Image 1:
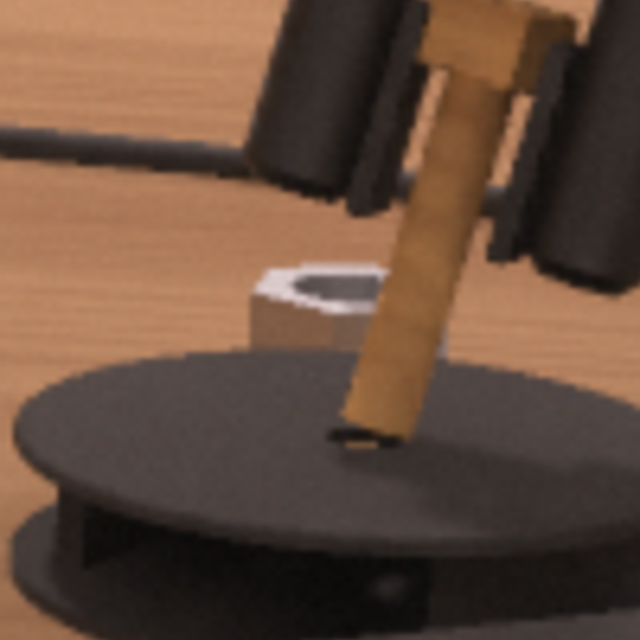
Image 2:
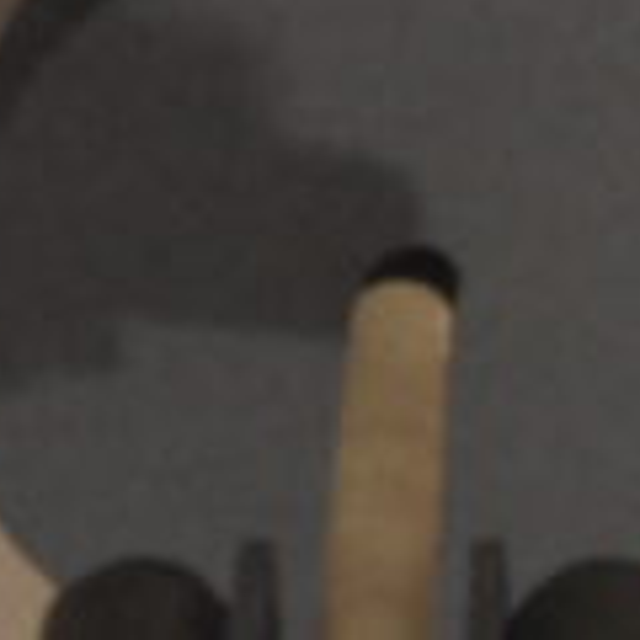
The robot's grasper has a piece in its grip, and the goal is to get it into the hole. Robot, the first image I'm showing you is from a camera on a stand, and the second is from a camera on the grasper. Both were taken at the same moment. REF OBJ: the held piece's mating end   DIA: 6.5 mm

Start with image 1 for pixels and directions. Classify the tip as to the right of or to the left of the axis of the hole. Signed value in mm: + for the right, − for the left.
+1.1
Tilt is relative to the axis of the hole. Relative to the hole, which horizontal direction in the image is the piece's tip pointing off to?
Left
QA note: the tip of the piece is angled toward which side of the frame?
Left
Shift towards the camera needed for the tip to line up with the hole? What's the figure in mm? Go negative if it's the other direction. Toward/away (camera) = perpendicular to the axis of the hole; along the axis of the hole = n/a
+0.9
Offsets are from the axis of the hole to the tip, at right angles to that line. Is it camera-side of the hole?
No.
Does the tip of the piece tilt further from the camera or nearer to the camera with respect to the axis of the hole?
Nearer
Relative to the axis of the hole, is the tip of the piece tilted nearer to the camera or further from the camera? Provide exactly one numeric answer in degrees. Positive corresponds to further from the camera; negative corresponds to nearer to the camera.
-7
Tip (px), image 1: [377, 425]
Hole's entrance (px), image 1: [364, 438]
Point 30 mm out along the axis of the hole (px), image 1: [381, 113]
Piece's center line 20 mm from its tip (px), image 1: [441, 215]
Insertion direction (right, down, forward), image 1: [-0.03, 0.99, 0.15]
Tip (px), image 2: [400, 317]
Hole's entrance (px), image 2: [410, 290]
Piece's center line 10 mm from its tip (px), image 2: [388, 464]
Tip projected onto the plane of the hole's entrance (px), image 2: [398, 306]
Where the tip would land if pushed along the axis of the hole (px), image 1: [376, 436]
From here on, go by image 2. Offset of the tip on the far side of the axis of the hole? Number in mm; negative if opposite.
+1.0
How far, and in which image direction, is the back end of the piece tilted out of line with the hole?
13° to the left
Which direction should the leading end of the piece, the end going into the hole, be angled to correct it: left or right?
left
